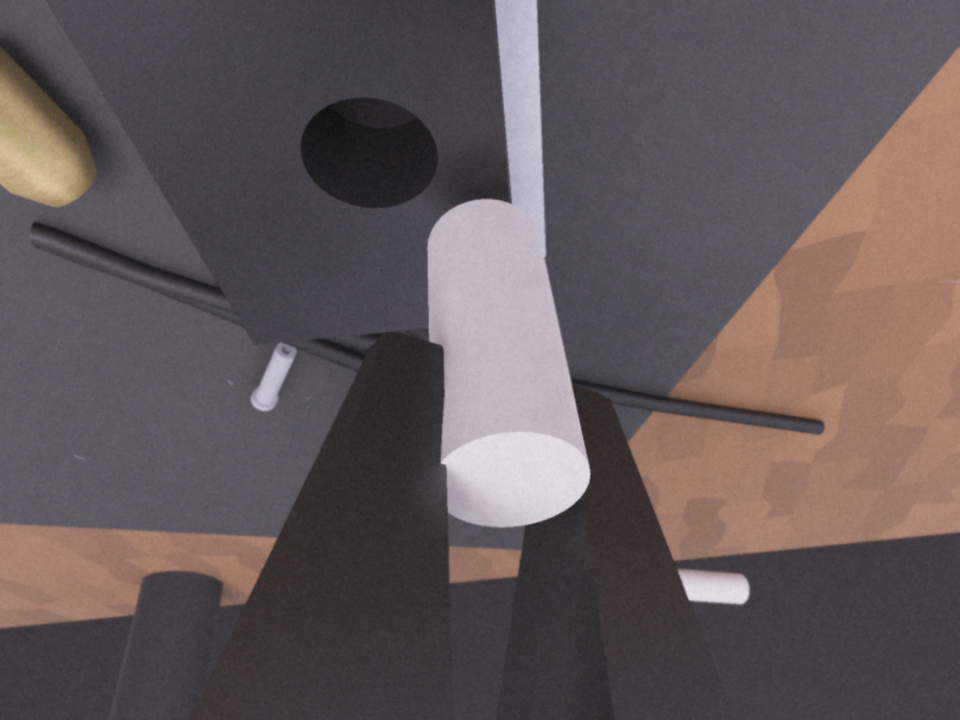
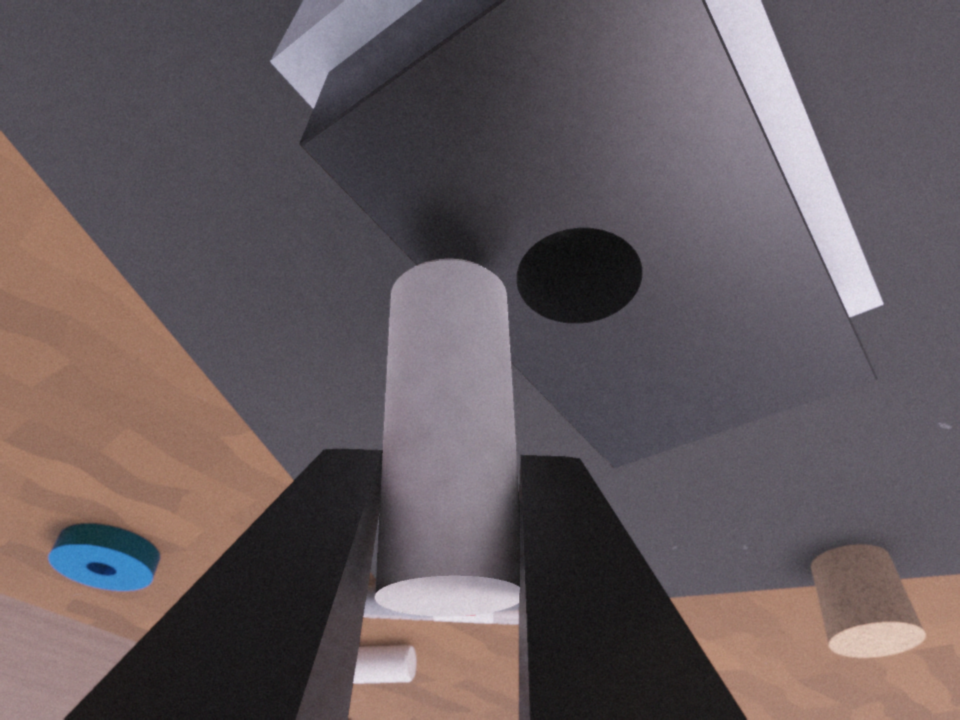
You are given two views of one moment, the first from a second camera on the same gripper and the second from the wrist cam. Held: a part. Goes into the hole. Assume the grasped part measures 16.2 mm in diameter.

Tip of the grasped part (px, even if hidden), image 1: [483, 244]
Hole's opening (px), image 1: [370, 157]
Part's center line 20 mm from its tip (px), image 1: [494, 337]
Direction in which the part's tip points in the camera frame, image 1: [-0.06, -0.70, 0.72]
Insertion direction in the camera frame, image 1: [-0.04, -0.81, 0.58]
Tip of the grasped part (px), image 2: [448, 293]
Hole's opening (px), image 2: [578, 278]
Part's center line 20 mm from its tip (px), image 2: [449, 418]
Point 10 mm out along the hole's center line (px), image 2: [582, 325]
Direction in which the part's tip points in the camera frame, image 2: [-0.03, -0.83, 0.55]
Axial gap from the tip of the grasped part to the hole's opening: 6.2 mm
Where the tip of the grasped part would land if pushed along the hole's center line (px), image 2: [451, 264]
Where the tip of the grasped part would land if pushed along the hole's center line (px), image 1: [481, 214]
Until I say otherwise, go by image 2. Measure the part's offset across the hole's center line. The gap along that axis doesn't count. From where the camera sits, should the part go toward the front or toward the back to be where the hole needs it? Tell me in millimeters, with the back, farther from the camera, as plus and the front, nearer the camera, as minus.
+2.6 mm
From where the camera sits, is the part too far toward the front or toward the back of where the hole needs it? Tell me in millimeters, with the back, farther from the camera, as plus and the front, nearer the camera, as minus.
-2.6 mm
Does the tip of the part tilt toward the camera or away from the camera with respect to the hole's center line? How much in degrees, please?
10° toward
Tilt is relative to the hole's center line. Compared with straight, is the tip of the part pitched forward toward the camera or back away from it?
The tip is pitched forward toward the camera.
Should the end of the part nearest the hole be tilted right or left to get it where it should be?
right
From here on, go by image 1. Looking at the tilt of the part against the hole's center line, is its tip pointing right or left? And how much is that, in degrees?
1° left
